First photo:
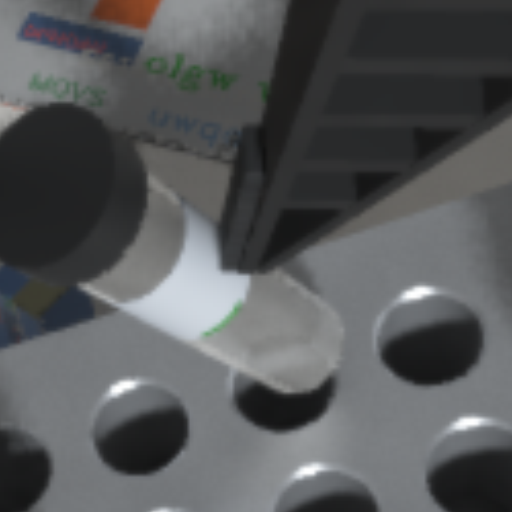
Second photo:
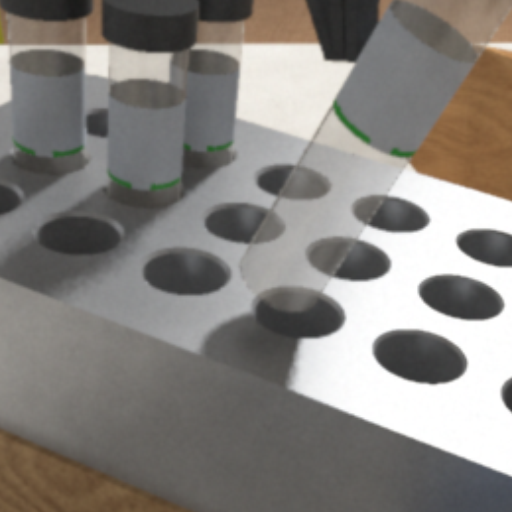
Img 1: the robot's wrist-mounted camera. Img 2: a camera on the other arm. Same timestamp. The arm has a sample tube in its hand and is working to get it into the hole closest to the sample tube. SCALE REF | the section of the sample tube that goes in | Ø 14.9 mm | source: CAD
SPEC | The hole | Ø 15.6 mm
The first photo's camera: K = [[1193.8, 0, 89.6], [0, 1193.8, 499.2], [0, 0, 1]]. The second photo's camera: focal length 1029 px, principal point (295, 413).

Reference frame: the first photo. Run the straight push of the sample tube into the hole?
No. Swing the sample tube's tail end 20° to the right and 8° away from the viewer, pivoting on its tip. Shift the sample tube 4 mm to the left and 3 mm toward the viewer. Then guide it straight in.
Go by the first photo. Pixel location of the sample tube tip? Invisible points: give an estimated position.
(300, 346)
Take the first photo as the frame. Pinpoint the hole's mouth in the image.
(281, 383)
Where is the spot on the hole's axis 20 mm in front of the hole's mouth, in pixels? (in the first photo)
(267, 321)
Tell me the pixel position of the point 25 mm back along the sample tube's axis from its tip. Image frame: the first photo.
(227, 301)
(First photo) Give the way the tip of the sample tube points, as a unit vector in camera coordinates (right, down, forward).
[0.54, 0.14, 0.83]
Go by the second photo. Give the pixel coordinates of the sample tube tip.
(275, 285)
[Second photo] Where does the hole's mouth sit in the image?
(298, 311)
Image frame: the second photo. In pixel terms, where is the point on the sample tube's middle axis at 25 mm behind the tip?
(346, 171)
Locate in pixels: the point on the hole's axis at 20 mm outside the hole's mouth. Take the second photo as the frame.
(313, 210)
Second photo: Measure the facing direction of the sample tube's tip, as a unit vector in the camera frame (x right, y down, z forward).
[-0.47, 0.65, 0.60]
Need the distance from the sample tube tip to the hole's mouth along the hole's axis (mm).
5
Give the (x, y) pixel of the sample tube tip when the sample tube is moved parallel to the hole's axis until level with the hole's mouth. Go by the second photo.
(272, 310)
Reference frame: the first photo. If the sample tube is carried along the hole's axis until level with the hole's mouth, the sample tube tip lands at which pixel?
(303, 362)
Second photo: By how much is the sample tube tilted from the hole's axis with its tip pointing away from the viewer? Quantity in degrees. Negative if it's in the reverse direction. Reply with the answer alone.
3
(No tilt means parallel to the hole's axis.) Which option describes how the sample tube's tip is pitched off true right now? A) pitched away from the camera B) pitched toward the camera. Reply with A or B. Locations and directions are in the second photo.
A
